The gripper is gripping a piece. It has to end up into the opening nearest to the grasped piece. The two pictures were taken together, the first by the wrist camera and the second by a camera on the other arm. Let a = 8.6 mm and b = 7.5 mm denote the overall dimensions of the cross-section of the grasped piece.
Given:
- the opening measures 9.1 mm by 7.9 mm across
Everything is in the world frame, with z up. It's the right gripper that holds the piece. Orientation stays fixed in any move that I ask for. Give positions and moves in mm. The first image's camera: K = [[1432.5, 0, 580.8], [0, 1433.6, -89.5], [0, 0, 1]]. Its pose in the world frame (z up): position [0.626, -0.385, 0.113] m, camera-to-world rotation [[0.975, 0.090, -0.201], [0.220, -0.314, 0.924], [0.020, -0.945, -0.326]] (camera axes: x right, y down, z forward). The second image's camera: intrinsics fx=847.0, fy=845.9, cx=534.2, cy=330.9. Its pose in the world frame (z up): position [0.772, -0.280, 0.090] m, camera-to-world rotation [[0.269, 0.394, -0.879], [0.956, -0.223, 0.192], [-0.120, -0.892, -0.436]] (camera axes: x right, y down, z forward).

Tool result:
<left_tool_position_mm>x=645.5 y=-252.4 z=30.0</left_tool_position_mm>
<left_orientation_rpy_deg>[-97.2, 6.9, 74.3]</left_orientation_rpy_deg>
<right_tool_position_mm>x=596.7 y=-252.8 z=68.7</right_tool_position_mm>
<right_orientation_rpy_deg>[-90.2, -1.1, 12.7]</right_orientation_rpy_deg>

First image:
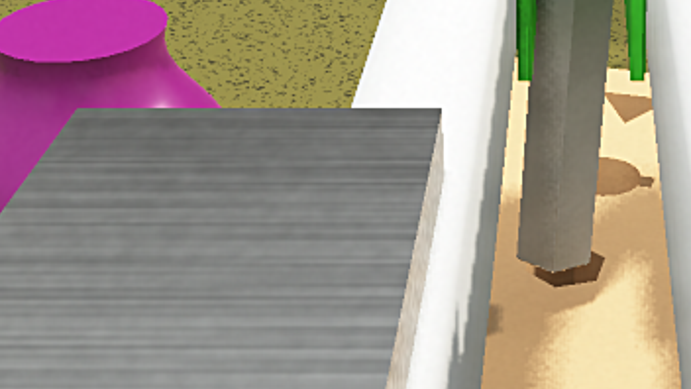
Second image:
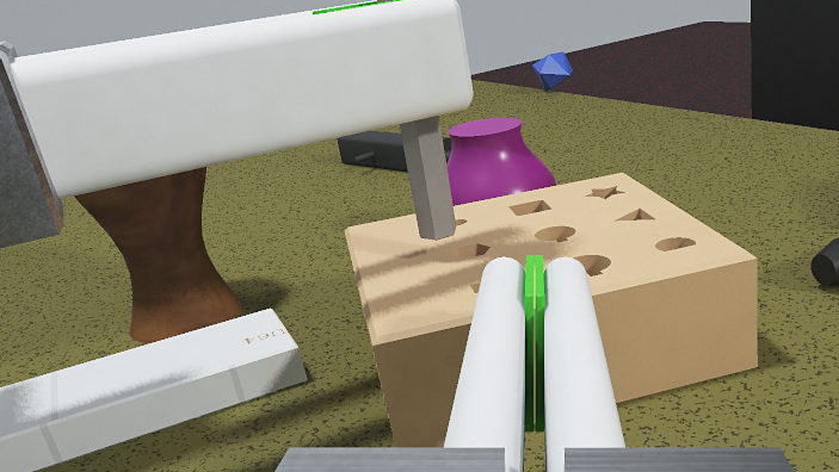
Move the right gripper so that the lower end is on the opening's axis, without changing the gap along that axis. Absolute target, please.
x=596.6 y=-246.5 z=68.7
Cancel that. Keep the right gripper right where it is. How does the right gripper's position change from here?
x=0.0 y=0.0 z=0.0
